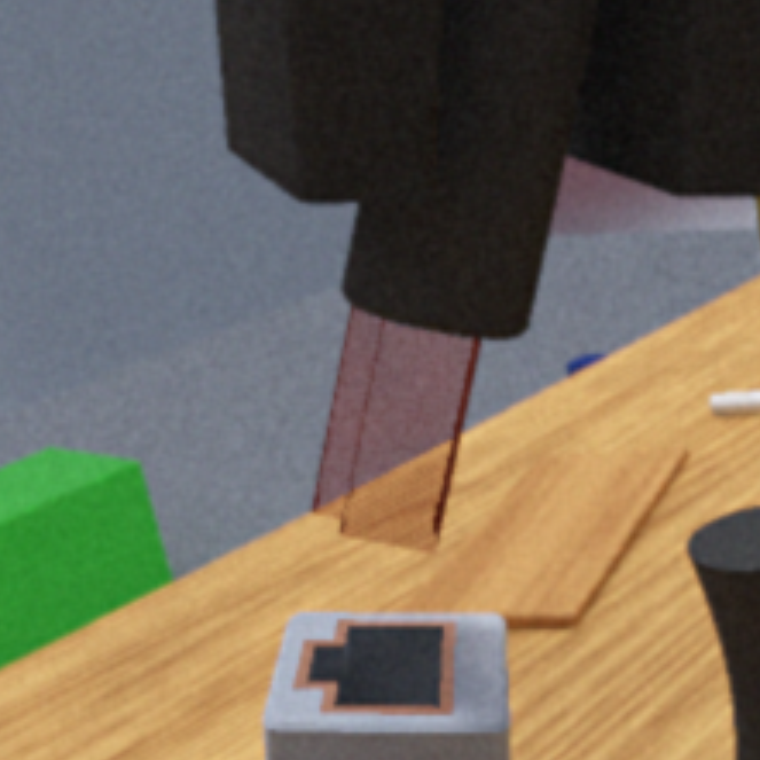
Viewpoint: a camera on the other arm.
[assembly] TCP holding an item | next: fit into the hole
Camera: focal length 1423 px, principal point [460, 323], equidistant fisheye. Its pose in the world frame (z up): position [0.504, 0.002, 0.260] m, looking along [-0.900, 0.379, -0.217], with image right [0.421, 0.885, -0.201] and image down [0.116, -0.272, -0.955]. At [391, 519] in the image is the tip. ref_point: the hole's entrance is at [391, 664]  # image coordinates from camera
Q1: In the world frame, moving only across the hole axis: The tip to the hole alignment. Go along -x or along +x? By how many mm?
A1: +x, 2.0 mm

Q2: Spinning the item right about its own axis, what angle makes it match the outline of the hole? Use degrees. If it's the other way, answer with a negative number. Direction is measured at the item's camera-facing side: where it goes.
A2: 0

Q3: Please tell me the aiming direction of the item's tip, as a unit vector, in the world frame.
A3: [-0.12, -0.38, -0.92]

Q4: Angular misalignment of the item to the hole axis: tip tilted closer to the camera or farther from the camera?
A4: closer

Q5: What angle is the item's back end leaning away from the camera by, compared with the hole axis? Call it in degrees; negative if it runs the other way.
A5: 5

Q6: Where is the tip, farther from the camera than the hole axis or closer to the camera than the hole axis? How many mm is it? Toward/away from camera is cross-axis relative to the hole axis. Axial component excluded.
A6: farther, 2.2 mm

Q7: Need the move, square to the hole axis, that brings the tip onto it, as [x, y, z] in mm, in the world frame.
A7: [2.0, -1.1, -0.1]

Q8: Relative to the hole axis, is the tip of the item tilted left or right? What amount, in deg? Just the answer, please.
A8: left, 12°

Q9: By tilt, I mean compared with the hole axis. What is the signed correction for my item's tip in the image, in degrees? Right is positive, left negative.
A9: 12°

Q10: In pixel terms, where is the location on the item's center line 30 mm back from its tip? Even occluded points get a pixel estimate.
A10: [478, 96]

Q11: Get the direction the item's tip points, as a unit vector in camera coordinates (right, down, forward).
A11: [-0.20, 0.97, 0.16]

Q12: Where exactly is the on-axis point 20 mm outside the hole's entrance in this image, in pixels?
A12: [385, 400]

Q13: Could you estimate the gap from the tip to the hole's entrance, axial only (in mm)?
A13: 10.4 mm

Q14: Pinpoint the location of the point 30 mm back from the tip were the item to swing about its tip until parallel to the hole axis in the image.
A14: [383, 89]

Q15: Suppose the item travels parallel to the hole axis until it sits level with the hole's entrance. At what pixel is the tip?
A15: [394, 650]
